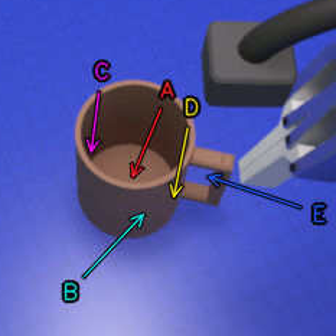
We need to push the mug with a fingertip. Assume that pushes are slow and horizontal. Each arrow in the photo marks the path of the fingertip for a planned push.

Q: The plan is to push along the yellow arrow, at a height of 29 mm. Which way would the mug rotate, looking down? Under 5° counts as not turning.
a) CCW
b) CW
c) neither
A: b

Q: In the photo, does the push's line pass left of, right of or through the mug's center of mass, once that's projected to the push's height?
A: Right of it

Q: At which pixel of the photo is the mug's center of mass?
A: (139, 168)

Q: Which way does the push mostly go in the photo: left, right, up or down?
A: down
